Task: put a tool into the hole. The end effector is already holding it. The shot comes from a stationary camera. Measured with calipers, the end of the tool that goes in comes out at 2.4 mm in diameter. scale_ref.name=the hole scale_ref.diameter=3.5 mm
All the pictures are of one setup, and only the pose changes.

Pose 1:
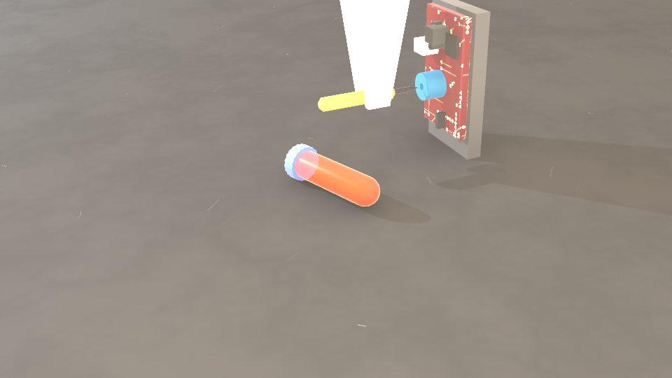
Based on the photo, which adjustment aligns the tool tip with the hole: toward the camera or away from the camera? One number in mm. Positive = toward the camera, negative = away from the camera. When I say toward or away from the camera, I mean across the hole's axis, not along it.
0.0

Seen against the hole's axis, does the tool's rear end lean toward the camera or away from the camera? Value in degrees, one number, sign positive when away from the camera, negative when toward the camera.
0

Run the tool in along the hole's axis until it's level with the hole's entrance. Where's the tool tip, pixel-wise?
(421, 86)

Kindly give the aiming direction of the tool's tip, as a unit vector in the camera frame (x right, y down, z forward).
[0.92, -0.21, 0.32]

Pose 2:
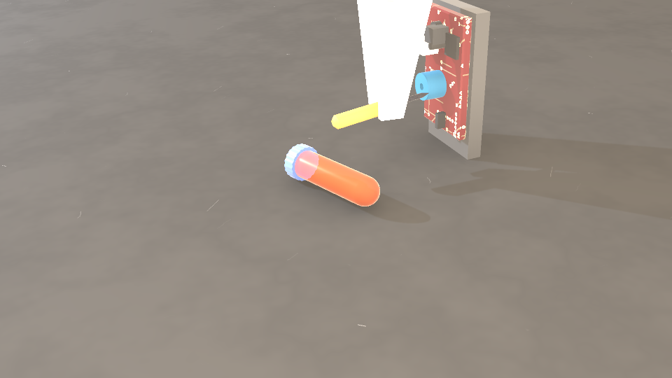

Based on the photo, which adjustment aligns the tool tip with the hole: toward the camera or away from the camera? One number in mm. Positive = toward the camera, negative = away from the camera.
-6.3

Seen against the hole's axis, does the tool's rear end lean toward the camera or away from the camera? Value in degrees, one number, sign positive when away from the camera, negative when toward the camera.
-1

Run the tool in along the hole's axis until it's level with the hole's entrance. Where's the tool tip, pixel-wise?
(428, 93)

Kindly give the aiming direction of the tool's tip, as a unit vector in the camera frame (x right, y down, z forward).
[0.89, -0.31, 0.33]

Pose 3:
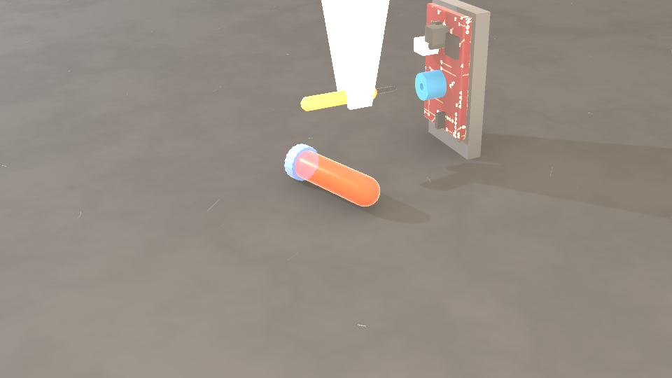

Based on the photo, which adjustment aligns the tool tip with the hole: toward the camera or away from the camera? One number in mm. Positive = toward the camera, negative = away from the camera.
+5.4

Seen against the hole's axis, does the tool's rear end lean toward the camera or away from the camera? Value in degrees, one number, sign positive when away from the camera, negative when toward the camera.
-3

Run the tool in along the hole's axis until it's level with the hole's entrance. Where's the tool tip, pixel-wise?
(415, 84)

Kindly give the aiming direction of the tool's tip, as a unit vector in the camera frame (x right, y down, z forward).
[0.90, -0.21, 0.37]

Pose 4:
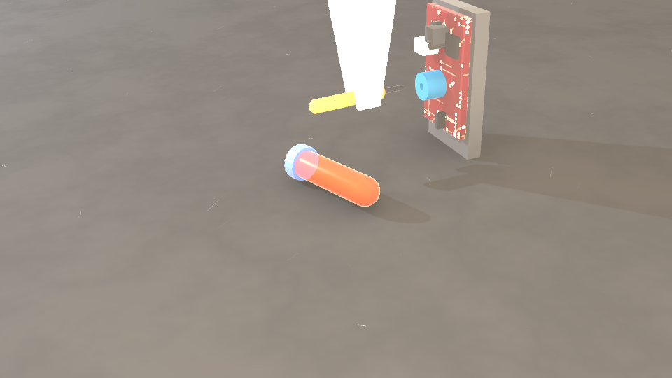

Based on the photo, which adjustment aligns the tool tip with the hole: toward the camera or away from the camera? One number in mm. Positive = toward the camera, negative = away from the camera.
+2.1

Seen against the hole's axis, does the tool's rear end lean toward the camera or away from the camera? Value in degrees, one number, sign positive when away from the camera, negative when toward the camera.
-1

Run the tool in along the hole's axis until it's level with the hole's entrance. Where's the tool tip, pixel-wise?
(419, 84)

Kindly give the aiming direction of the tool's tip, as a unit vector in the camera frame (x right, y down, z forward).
[0.91, -0.24, 0.34]

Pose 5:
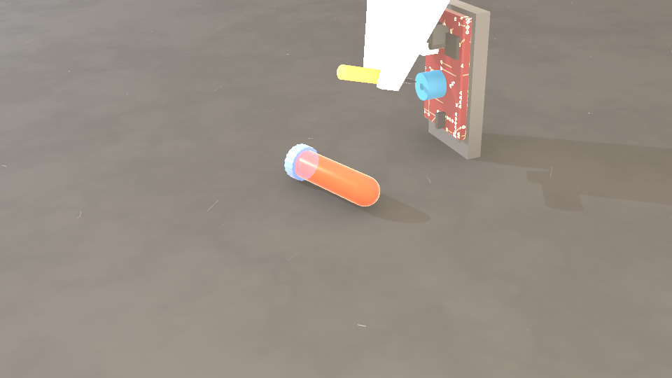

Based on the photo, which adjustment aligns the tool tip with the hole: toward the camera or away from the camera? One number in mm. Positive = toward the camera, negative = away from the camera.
+1.5

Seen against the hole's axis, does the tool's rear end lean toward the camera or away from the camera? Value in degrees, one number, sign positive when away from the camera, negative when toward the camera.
-23

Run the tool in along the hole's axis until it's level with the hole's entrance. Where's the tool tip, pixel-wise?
(419, 81)

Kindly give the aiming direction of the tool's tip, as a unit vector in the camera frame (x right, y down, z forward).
[0.74, -0.02, 0.68]

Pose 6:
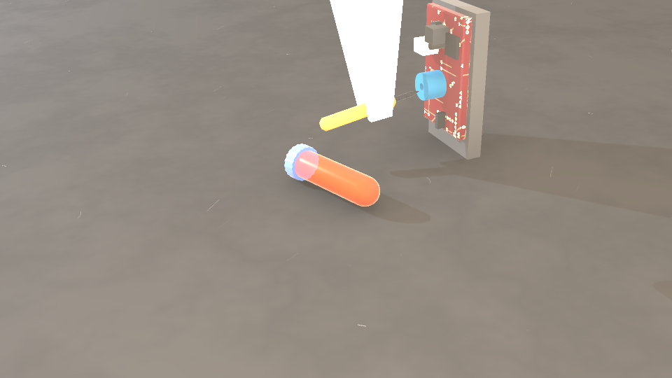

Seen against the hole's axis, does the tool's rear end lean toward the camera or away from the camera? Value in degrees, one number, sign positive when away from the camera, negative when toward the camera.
+10

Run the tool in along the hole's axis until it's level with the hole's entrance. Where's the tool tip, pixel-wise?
(422, 90)

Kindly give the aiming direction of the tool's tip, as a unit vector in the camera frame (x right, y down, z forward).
[0.93, -0.34, 0.13]

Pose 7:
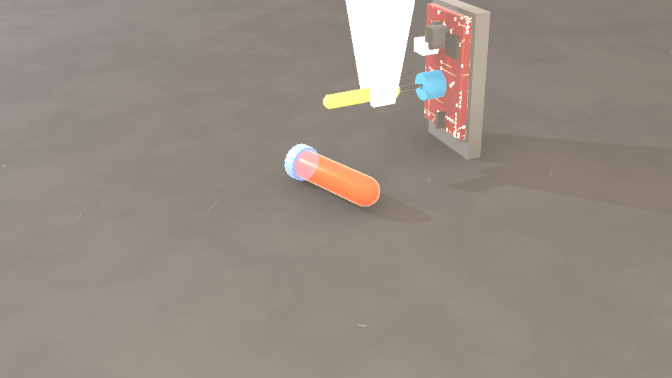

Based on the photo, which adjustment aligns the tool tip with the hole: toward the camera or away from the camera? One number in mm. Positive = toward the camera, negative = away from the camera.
-2.3

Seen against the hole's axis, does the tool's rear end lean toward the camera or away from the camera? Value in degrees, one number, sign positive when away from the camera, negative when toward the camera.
0

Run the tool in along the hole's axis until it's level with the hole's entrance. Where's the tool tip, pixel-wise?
(423, 84)

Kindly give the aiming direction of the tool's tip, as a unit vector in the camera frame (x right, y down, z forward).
[0.92, -0.21, 0.32]
